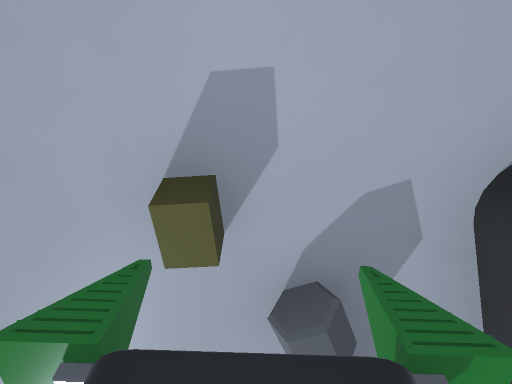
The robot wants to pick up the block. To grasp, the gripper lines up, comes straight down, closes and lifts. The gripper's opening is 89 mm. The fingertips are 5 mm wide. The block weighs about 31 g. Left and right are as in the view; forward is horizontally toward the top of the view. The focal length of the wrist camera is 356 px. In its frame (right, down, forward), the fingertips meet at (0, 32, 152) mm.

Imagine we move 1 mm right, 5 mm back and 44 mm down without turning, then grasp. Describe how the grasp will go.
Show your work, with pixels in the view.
Open fingertips: (176, 217) and (341, 222)
Their height above the table: 14 mm
Way in: a finger hits the block at (170, 238).
Answer: A finger hits the block on the way in.

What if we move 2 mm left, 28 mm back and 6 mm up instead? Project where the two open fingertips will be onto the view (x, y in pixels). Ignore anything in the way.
(151, 321) and (349, 327)

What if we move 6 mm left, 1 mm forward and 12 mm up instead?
(127, 281) and (350, 288)

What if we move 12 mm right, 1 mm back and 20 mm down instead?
(188, 238) and (374, 244)

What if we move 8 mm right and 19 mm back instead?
(175, 296) and (371, 302)
